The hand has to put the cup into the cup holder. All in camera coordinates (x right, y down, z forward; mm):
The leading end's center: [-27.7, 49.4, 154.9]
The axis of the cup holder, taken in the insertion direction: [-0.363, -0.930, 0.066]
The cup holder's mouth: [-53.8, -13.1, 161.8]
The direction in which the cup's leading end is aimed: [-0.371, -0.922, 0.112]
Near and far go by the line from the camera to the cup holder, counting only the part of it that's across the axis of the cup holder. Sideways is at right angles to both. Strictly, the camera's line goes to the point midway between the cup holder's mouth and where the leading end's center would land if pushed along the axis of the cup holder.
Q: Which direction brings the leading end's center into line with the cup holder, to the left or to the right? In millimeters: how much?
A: Left, 1.0 mm
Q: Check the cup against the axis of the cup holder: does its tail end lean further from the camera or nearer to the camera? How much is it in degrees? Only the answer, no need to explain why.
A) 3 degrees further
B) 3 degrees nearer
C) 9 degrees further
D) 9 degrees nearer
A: B
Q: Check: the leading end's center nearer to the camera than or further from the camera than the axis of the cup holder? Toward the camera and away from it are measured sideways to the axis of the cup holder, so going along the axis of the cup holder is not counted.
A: Nearer
